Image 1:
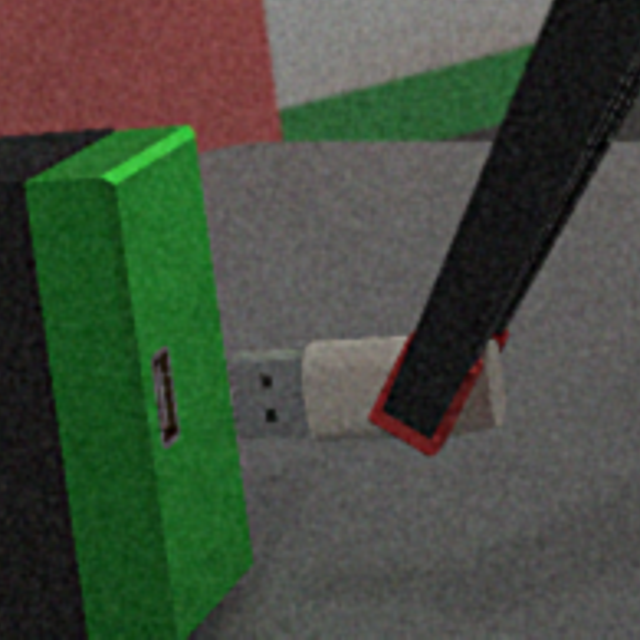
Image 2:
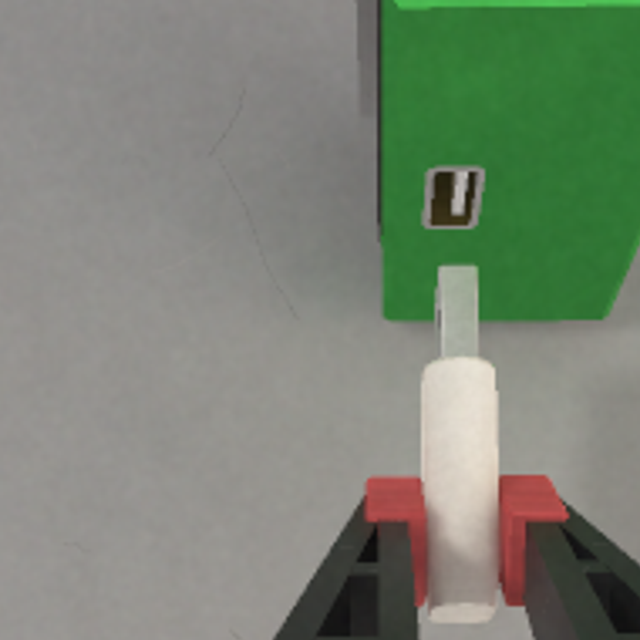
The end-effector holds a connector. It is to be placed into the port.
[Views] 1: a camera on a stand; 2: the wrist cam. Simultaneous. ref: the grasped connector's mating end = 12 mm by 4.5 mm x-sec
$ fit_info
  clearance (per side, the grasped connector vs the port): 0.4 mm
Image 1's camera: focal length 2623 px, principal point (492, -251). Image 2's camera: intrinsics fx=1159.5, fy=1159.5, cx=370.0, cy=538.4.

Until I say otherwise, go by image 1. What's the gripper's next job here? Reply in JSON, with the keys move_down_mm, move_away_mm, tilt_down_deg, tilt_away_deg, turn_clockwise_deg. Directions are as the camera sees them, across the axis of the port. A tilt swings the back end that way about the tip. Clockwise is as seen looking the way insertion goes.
{"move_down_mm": -0.3, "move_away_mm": -0.1, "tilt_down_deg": 0, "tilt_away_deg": 0, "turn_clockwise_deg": 0}
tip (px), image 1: (238, 395)
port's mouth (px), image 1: (165, 397)
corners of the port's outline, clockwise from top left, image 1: (153, 361), (166, 350), (177, 432), (164, 444)
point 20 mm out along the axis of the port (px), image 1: (288, 391)
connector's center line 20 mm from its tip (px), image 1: (363, 389)
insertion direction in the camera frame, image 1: [-0.96, 0.11, 0.27]
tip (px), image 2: (455, 287)
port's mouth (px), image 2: (452, 199)
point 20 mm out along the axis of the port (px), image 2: (456, 348)
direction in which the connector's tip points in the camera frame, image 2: [0.00, -0.97, 0.25]
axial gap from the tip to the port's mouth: 1.2 cm
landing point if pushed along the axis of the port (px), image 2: (452, 200)
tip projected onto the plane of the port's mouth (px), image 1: (165, 399)
